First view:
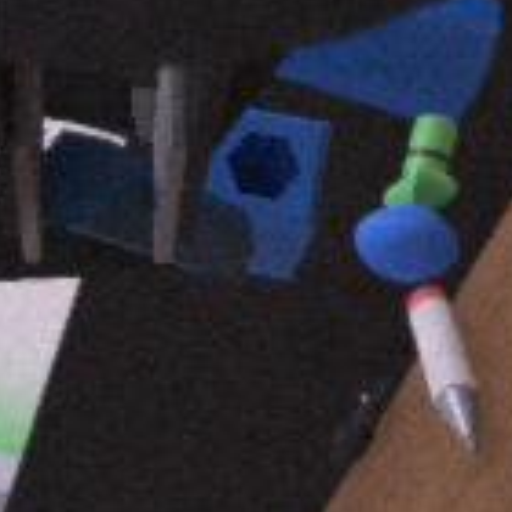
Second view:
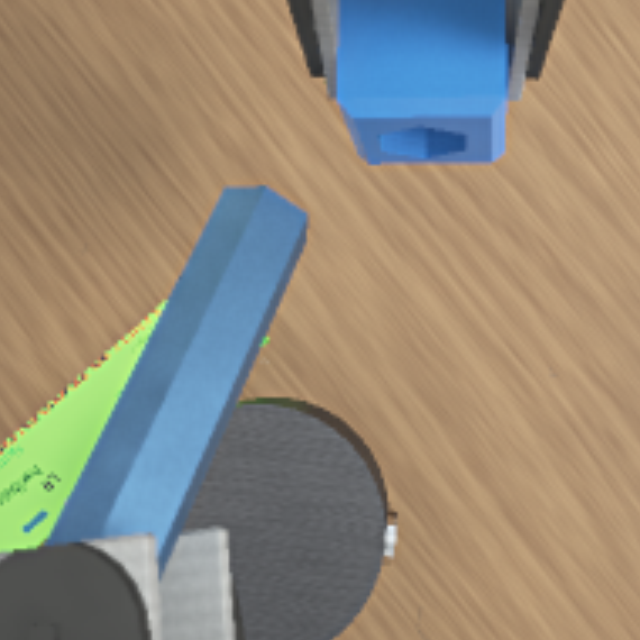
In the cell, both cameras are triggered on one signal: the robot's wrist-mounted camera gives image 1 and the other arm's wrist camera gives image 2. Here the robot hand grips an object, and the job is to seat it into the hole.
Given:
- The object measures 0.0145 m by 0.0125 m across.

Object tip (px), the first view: [221, 242]
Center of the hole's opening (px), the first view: [263, 165]
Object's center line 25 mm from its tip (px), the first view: [172, 221]
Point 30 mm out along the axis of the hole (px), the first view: [288, 94]
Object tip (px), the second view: [266, 215]
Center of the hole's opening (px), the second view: [423, 143]
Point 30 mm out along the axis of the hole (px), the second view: [422, 339]
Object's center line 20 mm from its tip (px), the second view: [212, 329]
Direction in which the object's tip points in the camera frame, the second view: [0.27, -0.80, 0.54]
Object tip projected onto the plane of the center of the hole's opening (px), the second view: [269, 132]
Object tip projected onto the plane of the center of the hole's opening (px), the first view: [214, 264]

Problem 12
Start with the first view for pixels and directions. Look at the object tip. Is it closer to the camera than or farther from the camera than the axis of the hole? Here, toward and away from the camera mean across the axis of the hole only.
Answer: Closer

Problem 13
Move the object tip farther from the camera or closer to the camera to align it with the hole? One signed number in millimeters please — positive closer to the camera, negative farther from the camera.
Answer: -22.9

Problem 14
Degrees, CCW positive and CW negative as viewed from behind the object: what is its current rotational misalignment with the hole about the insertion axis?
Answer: -8°

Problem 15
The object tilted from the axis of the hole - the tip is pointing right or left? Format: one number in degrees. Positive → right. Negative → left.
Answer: 20

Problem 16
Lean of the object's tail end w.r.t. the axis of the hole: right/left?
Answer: Left

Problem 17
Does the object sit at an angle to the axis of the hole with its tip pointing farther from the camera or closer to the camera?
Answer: Farther

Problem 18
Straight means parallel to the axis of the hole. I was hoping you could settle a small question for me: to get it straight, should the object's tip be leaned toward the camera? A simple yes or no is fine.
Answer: Yes

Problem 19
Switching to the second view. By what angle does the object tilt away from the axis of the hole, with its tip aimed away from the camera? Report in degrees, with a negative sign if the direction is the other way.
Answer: 21
